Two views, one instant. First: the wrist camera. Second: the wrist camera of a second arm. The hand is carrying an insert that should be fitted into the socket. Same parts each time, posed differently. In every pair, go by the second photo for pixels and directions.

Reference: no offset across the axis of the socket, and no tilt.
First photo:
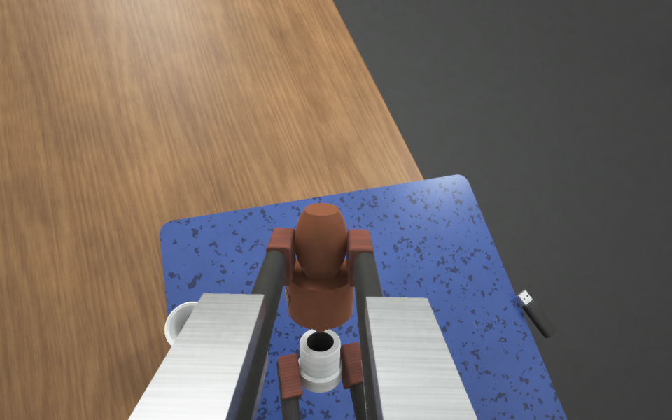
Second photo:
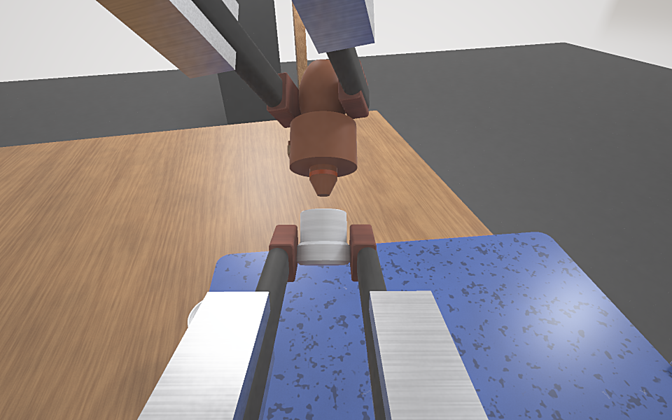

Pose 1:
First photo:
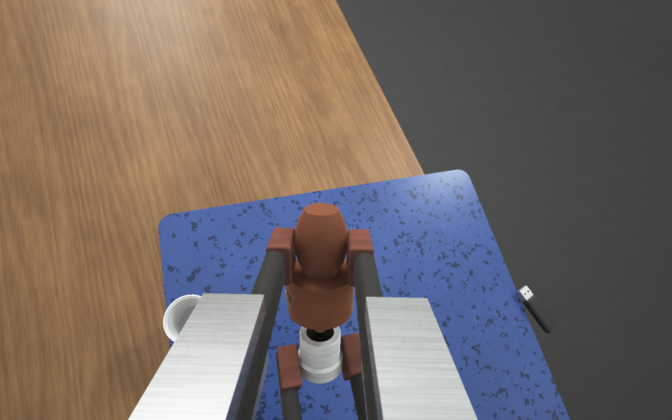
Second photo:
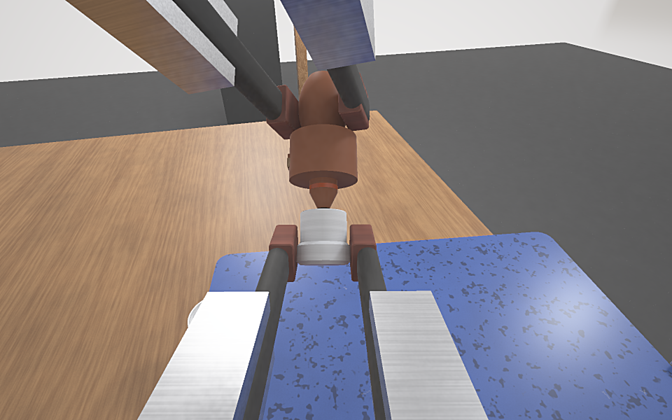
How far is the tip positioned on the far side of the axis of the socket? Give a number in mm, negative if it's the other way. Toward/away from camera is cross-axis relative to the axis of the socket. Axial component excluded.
0
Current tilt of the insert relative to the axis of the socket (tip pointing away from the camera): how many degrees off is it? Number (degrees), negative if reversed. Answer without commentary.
0
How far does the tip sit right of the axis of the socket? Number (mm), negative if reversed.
0
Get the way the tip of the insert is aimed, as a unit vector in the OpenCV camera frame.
[0.01, 0.98, -0.20]

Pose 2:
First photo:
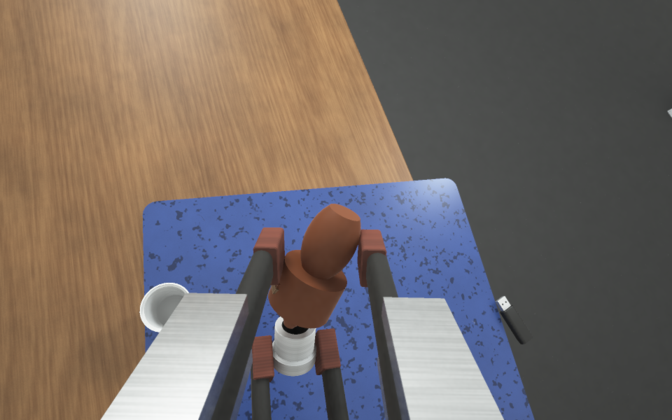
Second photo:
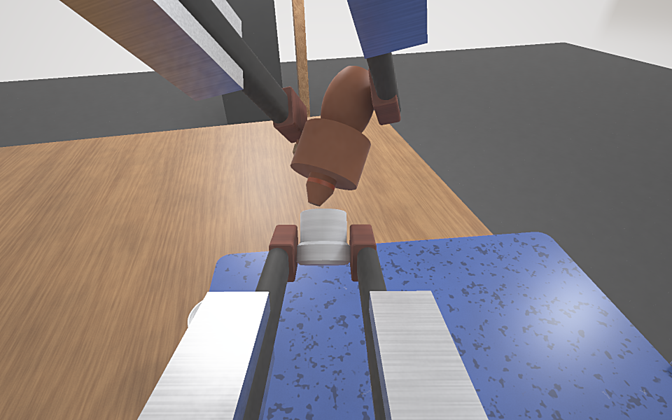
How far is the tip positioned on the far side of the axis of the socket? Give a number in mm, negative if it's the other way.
-3
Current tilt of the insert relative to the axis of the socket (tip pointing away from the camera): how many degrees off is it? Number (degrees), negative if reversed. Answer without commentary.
4
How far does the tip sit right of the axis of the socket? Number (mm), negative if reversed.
-4
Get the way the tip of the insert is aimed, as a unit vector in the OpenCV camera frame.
[-0.32, 0.94, -0.13]
